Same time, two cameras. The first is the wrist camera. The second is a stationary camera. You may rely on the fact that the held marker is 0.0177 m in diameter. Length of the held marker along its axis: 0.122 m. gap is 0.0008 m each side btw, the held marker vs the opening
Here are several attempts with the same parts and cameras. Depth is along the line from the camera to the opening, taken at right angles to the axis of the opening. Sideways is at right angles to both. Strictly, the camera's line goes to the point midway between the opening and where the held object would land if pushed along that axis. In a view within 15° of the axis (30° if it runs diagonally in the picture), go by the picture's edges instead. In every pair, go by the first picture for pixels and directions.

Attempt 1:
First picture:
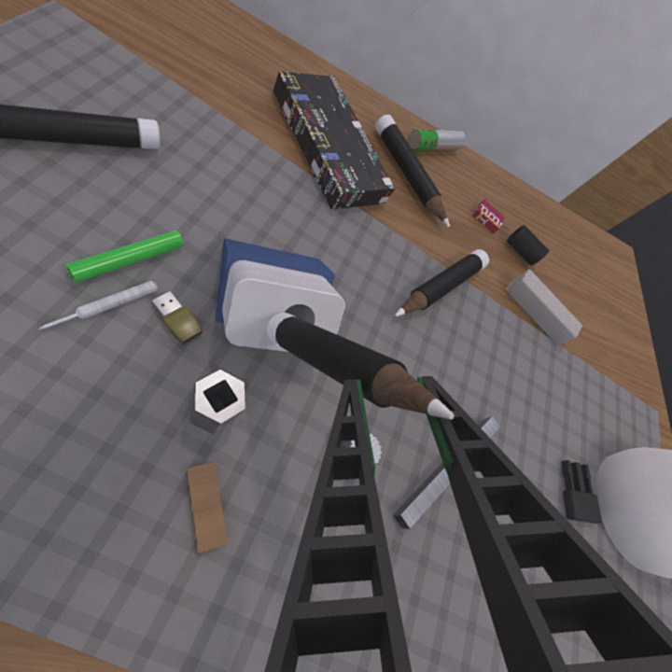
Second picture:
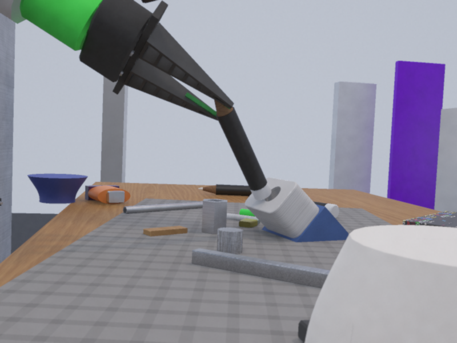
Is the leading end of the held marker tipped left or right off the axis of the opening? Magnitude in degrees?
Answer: Left, 17°
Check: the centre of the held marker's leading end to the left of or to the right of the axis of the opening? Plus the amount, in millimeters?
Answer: Left, 10.3 mm
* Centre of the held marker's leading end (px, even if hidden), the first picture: [281, 328]
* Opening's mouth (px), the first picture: [298, 320]
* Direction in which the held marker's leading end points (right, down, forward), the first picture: [-0.53, -0.23, 0.82]

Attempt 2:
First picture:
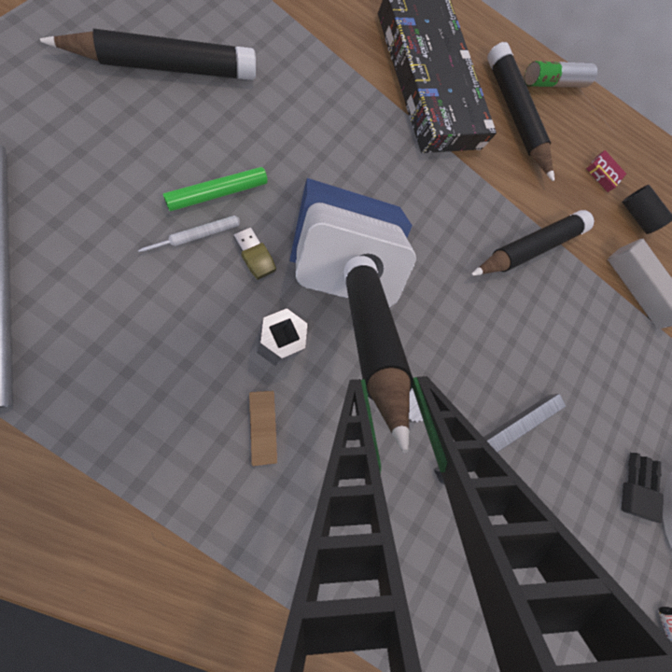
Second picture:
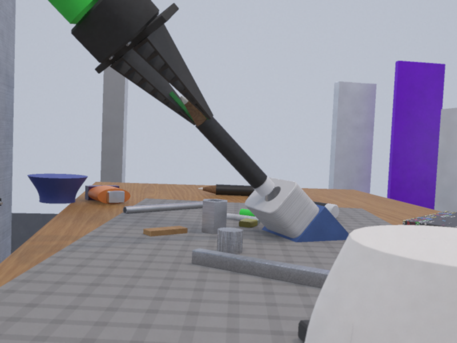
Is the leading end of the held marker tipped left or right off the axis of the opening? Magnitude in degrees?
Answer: 0°
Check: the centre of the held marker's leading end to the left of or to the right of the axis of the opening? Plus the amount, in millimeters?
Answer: Left, 3.7 mm
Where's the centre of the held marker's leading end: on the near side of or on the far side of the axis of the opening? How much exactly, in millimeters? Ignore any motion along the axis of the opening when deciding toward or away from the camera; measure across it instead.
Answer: Near side, 2.8 mm
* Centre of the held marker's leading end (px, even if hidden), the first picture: [360, 270]
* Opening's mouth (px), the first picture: [366, 269]
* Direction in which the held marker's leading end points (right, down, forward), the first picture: [-0.07, -0.57, 0.82]
